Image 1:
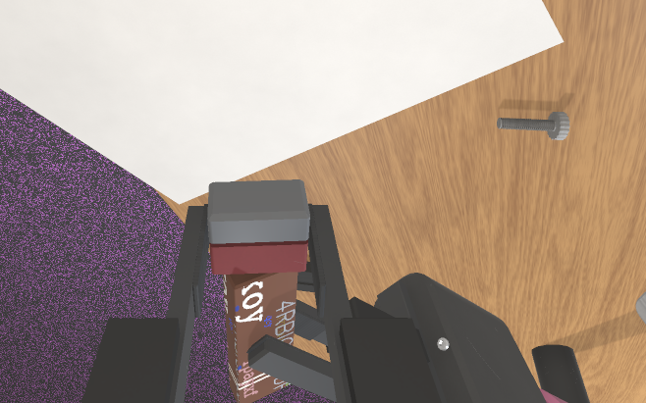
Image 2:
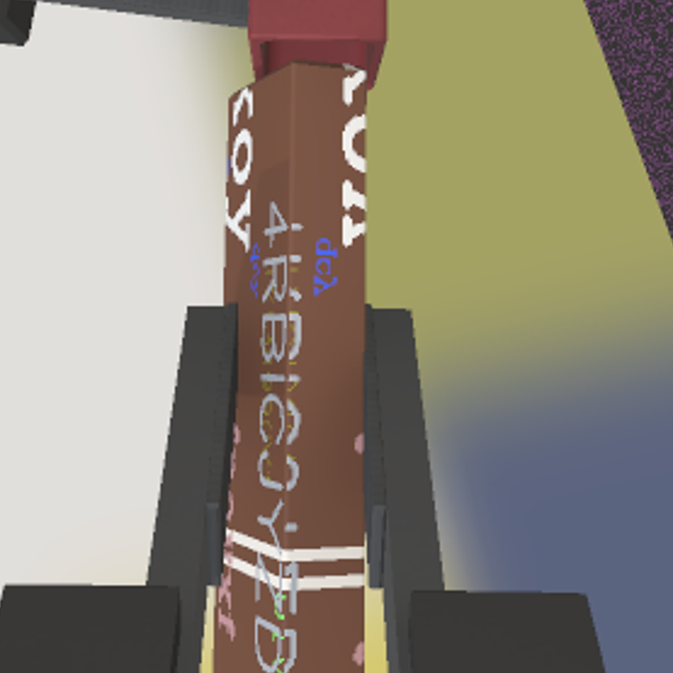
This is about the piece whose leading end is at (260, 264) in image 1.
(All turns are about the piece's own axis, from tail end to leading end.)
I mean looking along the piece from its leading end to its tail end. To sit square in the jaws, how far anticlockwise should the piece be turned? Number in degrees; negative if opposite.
-23
